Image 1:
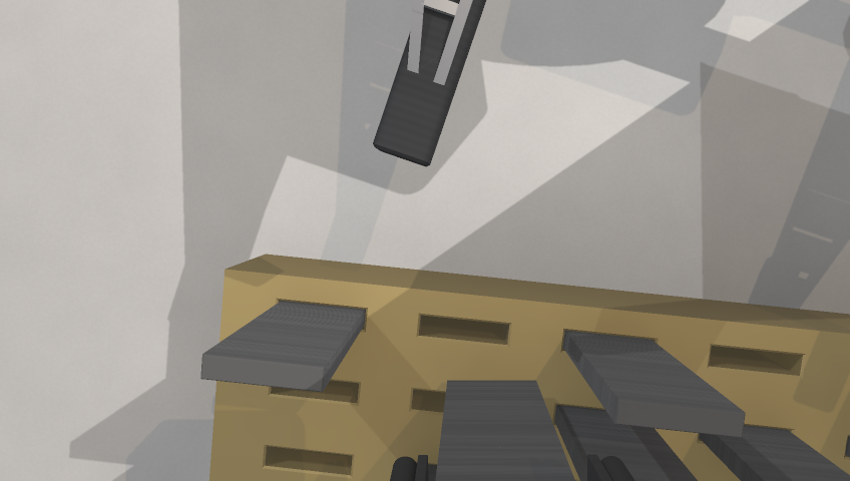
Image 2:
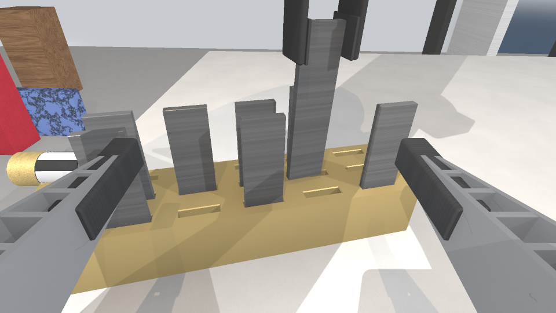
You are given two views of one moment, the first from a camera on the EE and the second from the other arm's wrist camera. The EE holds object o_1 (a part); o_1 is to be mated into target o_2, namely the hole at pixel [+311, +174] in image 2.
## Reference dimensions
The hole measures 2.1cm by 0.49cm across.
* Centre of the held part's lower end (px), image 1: x=491, y=388
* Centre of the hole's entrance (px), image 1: x=456, y=404
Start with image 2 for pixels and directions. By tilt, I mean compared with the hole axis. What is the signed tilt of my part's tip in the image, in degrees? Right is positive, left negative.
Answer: -2°
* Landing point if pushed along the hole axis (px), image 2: x=303, y=181
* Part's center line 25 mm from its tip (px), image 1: x=496, y=423
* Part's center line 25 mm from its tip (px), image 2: x=308, y=138
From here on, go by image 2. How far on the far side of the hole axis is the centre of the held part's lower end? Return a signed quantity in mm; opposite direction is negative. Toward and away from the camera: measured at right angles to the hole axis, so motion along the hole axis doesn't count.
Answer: -8
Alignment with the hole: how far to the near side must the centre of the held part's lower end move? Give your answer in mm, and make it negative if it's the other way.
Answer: -8
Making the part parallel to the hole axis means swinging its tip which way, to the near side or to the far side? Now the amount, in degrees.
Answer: 1° to the near side
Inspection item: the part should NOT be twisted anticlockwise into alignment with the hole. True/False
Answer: True
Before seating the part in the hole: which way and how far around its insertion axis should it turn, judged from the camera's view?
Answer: clockwise 7°
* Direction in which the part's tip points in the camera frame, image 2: [-0.04, 0.83, 0.55]
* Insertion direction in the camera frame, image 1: [0.04, -0.08, 1.00]
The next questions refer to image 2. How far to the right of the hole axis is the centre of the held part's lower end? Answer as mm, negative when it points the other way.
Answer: -5
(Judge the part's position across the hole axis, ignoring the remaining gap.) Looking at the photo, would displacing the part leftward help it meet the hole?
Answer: No
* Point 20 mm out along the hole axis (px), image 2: x=314, y=145
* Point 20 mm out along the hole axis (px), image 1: x=456, y=435
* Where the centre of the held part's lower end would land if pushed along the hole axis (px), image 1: x=490, y=383
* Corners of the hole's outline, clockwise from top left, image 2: x=293, y=173, x=325, y=169, x=329, y=174, x=296, y=178
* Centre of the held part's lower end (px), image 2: x=303, y=175
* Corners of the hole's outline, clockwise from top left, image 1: x=413, y=389, x=501, y=399, x=499, y=419, x=411, y=409
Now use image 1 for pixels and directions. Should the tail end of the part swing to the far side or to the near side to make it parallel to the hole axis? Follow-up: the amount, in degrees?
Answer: 2° to the far side
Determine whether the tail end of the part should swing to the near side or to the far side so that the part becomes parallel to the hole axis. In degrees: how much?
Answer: 2° to the far side
